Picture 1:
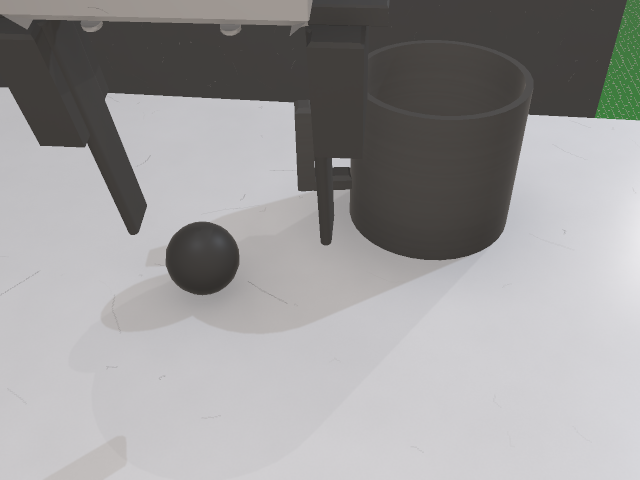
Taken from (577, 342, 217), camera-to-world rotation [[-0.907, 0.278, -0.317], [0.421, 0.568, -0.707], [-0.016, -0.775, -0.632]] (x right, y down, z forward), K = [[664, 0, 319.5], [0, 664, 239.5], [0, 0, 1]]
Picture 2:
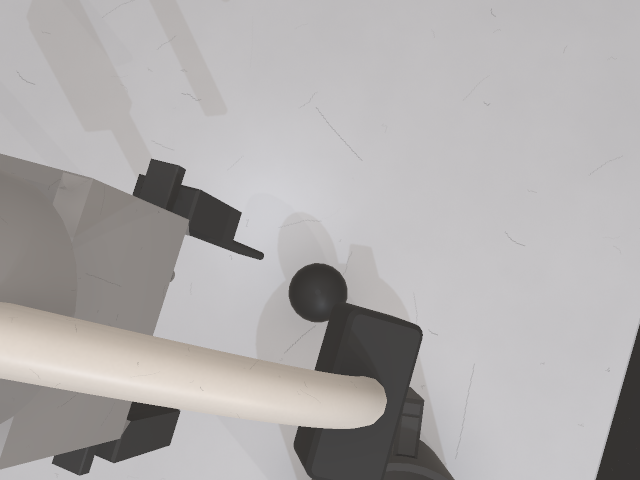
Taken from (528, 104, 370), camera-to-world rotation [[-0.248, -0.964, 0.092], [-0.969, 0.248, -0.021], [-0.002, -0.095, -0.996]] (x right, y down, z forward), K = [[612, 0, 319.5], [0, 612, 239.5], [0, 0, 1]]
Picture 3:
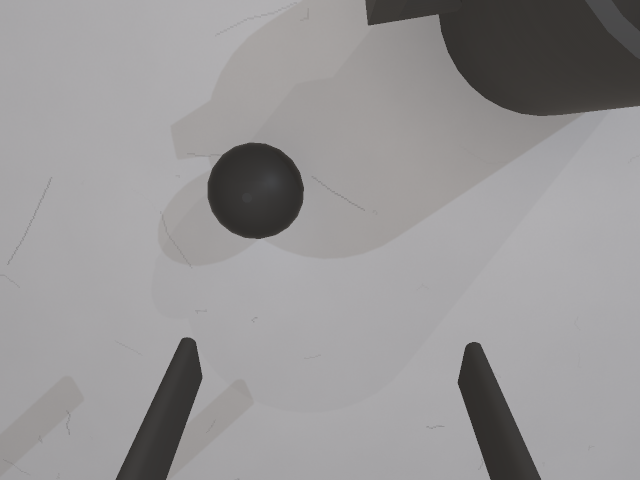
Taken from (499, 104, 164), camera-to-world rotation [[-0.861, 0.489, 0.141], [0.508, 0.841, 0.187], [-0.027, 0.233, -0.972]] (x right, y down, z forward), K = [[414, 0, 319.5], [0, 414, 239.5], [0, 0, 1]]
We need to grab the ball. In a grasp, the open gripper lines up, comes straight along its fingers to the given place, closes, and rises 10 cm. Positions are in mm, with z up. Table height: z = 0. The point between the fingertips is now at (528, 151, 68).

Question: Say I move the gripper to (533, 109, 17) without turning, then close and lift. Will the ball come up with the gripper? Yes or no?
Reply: Yes

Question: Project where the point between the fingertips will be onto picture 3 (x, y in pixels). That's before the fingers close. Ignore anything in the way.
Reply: (257, 202)

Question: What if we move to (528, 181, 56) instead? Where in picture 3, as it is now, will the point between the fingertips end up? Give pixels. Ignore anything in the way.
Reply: (379, 419)

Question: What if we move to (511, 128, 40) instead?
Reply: (339, 230)

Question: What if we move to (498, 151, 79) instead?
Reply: (444, 329)

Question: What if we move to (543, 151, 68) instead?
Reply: (279, 386)

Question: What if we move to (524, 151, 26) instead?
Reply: (339, 295)

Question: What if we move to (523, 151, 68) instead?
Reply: (343, 353)

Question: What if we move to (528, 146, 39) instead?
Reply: (321, 301)

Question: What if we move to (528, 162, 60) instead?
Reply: (347, 376)
